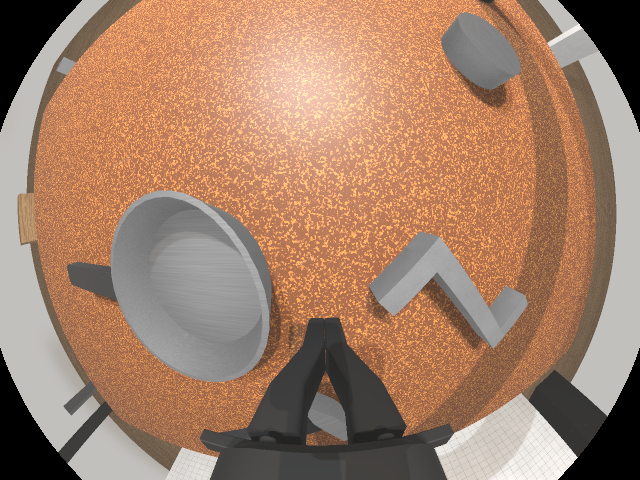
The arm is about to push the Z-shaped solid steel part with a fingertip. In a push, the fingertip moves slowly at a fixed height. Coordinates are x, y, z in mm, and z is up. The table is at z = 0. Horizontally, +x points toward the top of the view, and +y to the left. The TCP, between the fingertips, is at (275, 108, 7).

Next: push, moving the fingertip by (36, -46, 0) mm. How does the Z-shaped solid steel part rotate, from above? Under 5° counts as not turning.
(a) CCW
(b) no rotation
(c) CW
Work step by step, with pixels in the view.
The push goes from (324, 331) to (397, 280).
In the view, it goes mostly right.
The center of mass is at (465, 298). Projected to the push's height, it's at (461, 295).
The push's line passes above the center of mass.
Pushing right, above the center of mass, turns it clockwise.
Answer: c
